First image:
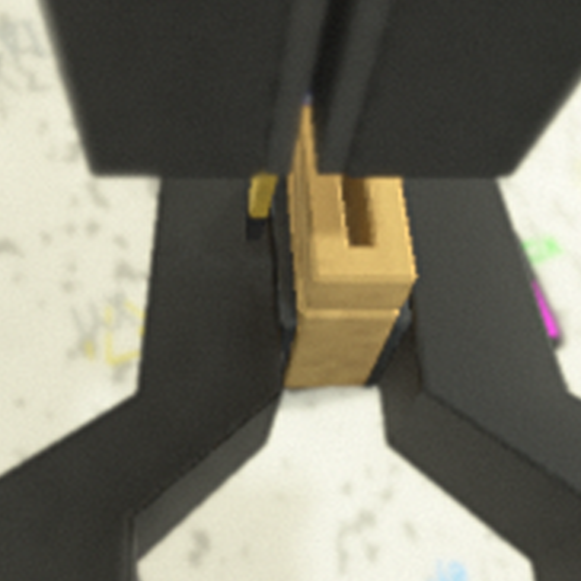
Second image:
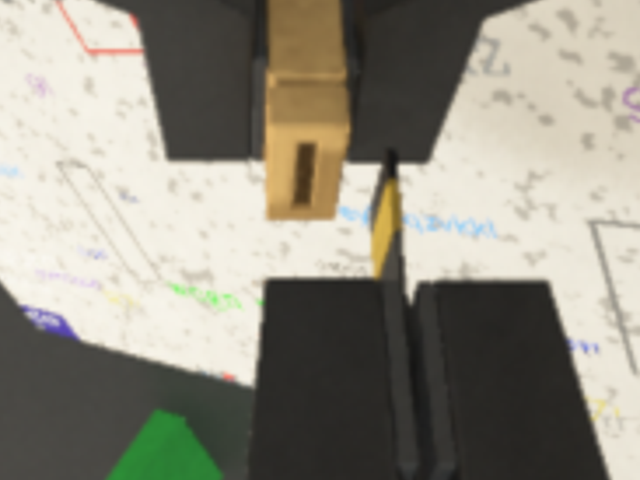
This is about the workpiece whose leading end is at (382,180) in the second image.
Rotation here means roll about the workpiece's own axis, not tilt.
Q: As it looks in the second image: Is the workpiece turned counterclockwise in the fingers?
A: No

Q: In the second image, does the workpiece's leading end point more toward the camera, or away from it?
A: Away
